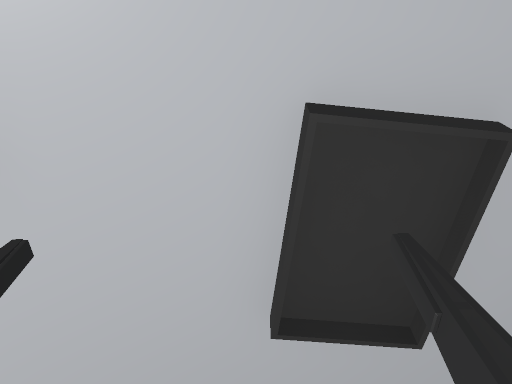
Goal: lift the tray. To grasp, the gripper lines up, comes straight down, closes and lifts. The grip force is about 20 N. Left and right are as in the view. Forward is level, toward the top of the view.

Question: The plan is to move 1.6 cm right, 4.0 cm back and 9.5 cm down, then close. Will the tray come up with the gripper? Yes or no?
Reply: Yes
